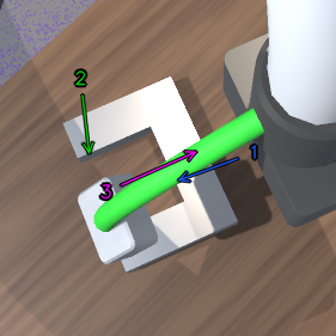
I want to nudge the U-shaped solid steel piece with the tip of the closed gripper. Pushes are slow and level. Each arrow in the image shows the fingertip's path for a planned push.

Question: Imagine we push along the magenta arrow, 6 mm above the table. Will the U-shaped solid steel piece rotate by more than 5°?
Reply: No
